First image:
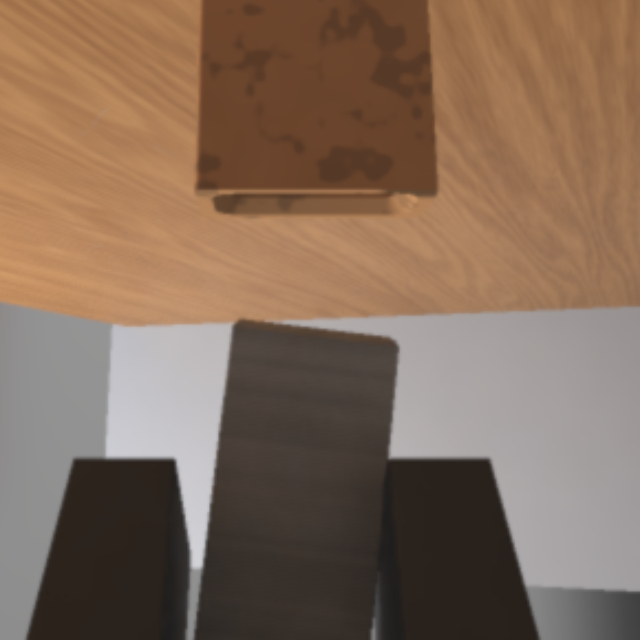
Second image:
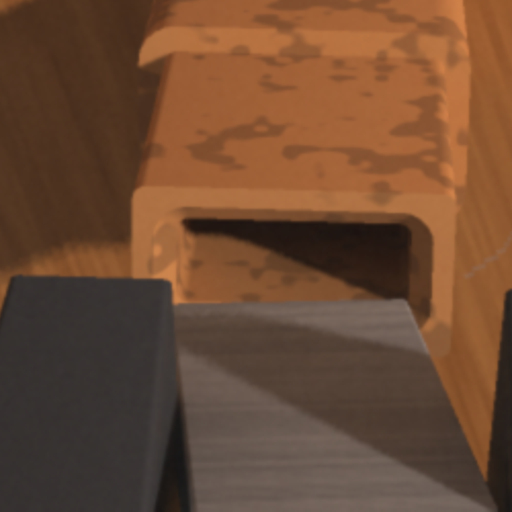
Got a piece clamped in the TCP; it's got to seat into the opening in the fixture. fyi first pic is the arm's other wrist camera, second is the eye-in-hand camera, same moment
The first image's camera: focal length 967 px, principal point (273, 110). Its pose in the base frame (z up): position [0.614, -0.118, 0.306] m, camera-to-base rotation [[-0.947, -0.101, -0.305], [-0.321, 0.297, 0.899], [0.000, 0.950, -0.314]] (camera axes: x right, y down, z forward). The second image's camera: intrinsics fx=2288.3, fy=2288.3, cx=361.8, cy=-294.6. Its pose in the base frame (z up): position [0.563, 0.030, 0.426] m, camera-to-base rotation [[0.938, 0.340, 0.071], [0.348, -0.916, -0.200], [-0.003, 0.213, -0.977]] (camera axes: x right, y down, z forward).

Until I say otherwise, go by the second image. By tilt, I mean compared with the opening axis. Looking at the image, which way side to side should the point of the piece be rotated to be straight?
Right
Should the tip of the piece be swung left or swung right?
It should be swung right.
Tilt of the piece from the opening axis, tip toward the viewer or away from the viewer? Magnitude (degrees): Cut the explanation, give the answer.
away, 9°
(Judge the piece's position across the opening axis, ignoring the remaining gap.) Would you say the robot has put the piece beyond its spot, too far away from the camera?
No
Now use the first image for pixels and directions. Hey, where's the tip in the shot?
(315, 329)
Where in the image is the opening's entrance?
(314, 204)
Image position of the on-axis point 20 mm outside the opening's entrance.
(317, 434)
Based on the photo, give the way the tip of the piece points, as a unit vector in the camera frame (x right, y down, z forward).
[0.12, -0.98, 0.16]
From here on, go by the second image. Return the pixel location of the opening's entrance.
(292, 272)
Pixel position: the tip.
(287, 339)
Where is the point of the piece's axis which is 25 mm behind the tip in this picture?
(330, 505)
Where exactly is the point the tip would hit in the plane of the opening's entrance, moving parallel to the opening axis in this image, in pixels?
(293, 258)
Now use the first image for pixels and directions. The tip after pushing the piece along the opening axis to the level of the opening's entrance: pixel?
(313, 207)
